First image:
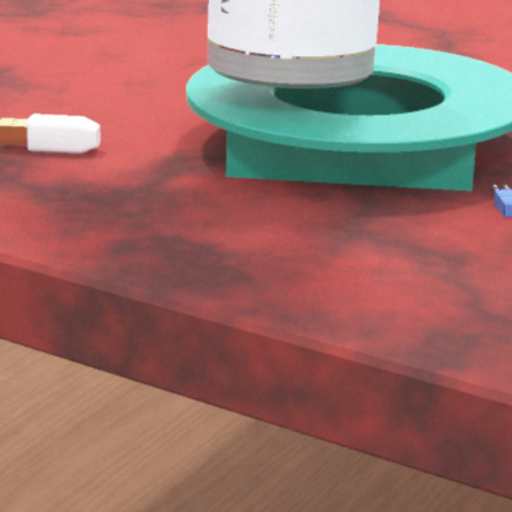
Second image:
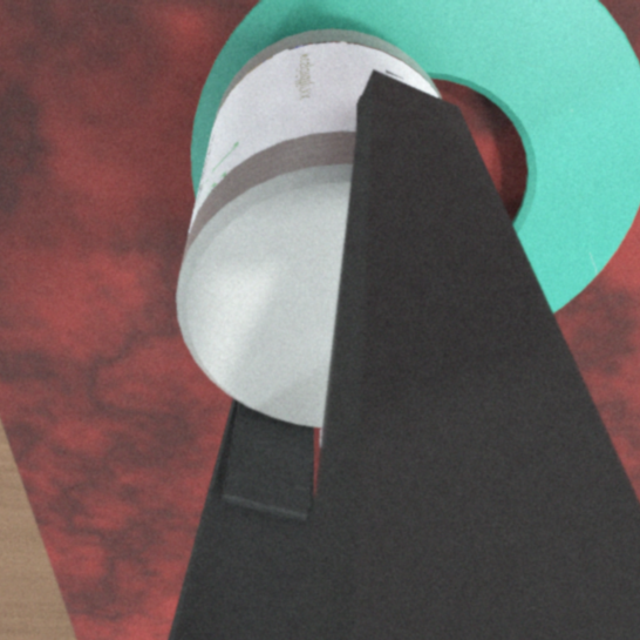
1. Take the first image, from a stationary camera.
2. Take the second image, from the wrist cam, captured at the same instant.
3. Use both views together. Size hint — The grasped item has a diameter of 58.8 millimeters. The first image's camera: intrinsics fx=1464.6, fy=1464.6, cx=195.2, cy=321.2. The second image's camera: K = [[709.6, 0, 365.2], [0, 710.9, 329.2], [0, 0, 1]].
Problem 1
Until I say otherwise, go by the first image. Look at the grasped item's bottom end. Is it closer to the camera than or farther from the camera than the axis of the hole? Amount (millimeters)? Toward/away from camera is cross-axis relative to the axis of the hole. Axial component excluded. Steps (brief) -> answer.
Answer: The first image: leading end at (289, 70), hole at (359, 88)
The second image: leading end at (332, 148), hole at (417, 191)
Let g be the gap along the axis, d the offset away from the first image's camera, and s the offset to the right in the first image
s ≈ -25.0 mm
In the first image it looks 5.5 mm out along the axis: 0.96 g + 0.28 d + 0.01 s = 5.5
In the second image it looks -19.5 mm across the axis (right is positive): 0.97 d + 0.24 s = -19.5
Solving: g = 10.0 mm, d = -13.9 mm
Answer: 13.9 mm closer

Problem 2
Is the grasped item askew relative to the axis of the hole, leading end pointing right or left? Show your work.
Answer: Leading end at (289, 70)
20 mm back along its center line: (293, 13)
If it were straight, that would be at (291, 13)
The difference has a component of 1.5 px right
At about 2.88 px/mm, that's 1.5 / 2.88 = 0.5 mm
Its rear end leans asin(0.5 / 20) = 1° that way, so its leading end points left
Answer: left

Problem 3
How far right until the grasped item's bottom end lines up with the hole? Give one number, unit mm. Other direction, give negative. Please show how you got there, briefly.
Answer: Leading end at (289, 70), hole at (359, 88)
Gap along the axis ≈ 9.9 mm
Pushed straight in, it lands at (289, 97)
Its miss has a component of 69.8 px left
Scale that way ≈ 2.79 px/mm
Offset = 69.8 / 2.79 = 25.0 mm
Answer: 25.0

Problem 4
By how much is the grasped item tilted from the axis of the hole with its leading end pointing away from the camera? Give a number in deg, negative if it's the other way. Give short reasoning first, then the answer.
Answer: If it were straight, the grasped item would be seen about 74° from end-on
It's seen about 78° from end-on
Its rear end leans 78 - 74 = 4° farther from the camera, so its leading end points closer to the camera
Answer: -4
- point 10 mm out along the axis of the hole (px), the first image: (360, 61)
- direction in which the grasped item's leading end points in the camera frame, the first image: [-0.03, 0.92, 0.38]
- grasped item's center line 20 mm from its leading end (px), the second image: (335, 187)
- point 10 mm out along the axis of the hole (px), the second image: (419, 209)
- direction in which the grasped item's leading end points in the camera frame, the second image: [-0.07, -0.64, 0.77]
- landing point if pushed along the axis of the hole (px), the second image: (333, 131)

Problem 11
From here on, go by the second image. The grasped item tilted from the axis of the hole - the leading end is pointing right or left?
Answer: left

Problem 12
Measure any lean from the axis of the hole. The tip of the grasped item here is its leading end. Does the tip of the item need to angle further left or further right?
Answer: Further right

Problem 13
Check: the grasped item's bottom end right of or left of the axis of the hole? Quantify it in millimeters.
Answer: 21.7 mm left
